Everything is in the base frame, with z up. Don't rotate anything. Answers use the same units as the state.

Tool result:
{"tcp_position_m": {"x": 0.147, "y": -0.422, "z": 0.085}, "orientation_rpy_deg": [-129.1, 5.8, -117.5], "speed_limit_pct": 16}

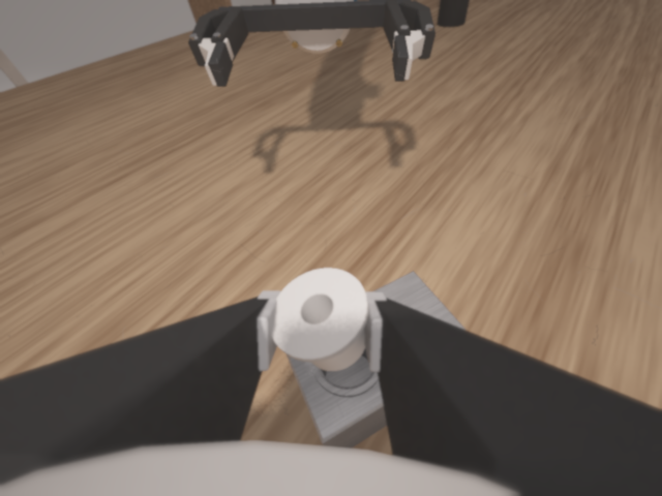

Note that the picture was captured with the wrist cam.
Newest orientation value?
[-129.1, 5.8, -117.5]
